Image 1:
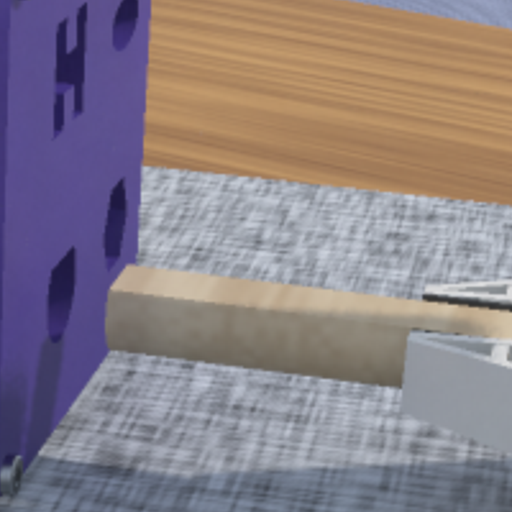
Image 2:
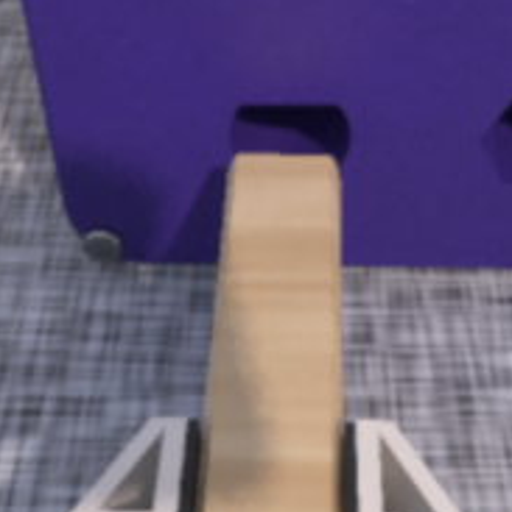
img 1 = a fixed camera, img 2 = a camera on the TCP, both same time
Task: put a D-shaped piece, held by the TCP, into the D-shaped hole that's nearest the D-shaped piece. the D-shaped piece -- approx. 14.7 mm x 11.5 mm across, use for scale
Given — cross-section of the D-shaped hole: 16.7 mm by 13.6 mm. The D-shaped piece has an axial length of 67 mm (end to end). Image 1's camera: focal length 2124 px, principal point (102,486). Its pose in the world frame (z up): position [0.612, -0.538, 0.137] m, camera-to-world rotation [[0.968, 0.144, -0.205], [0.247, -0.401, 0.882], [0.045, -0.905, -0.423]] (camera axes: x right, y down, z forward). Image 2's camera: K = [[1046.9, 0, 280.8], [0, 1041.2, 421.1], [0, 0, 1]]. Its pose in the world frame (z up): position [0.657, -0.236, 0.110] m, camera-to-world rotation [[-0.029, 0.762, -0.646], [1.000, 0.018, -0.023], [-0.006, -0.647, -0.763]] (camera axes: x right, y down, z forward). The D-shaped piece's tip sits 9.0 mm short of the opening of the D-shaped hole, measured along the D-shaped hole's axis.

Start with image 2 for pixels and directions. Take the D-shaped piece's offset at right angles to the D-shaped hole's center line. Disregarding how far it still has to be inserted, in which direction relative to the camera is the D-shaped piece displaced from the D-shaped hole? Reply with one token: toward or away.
away
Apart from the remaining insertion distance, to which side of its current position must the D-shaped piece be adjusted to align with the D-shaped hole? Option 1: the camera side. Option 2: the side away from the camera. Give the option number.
1
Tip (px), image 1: (117,302)
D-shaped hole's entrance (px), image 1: (61,289)
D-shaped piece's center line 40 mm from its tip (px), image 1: (378,335)
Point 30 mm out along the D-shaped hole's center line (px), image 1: (253,314)
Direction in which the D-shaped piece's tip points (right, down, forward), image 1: [-0.97, -0.14, 0.21]
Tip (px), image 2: (283,181)
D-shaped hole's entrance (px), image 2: (290,137)
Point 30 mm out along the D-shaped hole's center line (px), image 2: (284,285)
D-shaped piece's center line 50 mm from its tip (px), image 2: (270,482)
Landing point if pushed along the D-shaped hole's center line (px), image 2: (285,141)
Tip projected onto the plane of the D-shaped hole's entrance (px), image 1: (60,295)
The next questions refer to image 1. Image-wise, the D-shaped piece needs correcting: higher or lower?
Higher
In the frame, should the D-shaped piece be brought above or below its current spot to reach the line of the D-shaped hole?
Above
